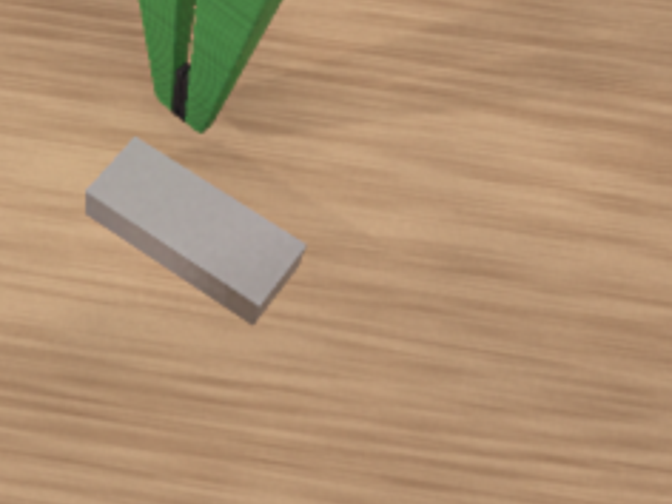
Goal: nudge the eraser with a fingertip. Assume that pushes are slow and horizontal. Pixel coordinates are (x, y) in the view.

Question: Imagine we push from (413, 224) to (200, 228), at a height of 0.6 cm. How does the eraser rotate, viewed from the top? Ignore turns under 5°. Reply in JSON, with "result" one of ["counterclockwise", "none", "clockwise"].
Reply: {"result": "clockwise"}
